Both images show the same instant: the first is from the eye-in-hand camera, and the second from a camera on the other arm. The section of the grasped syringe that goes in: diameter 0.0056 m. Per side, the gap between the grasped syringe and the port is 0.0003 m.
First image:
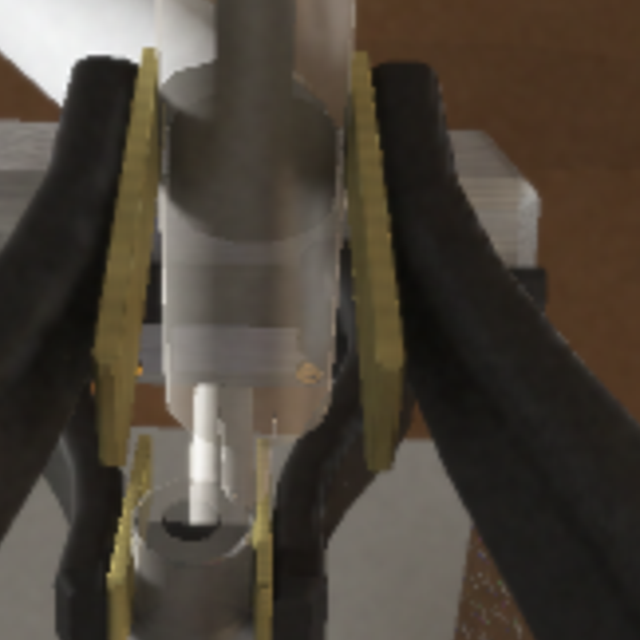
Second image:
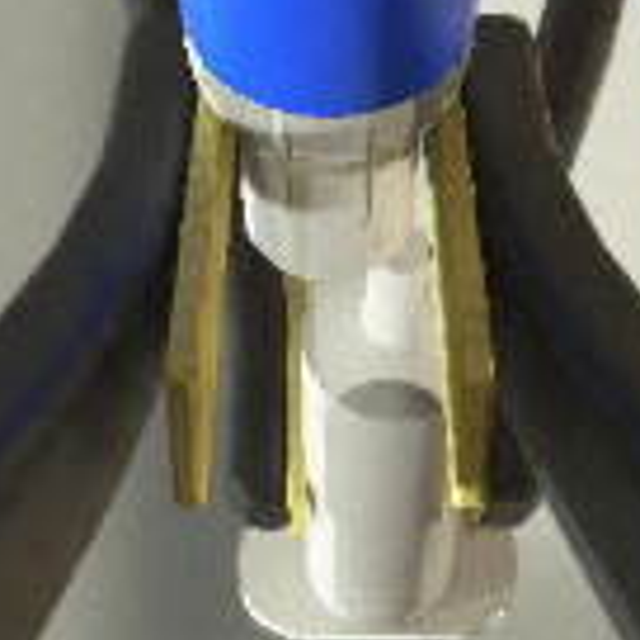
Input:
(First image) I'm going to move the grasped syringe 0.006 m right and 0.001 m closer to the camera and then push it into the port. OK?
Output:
No. That move goes the wrong way. Move the grasped syringe 0.006 m left and 0.001 m closer to the camera. Then guide it straight in.
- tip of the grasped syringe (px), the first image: [245, 489]
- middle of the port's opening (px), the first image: [191, 519]
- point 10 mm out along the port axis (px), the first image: [190, 454]
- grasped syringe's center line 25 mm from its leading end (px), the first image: [249, 307]
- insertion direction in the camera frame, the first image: [-0.01, 0.90, 0.44]
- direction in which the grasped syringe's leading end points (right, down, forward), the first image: [-0.01, 0.89, 0.45]
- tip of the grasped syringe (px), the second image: [402, 248]
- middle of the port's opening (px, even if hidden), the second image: [329, 210]
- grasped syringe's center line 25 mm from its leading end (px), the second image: [392, 388]
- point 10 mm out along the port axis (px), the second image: [329, 278]
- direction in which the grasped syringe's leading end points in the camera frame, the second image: [0.00, -0.66, -0.75]
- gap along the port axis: 0.004 m
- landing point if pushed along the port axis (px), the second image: [404, 219]
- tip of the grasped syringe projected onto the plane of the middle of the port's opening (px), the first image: [245, 515]
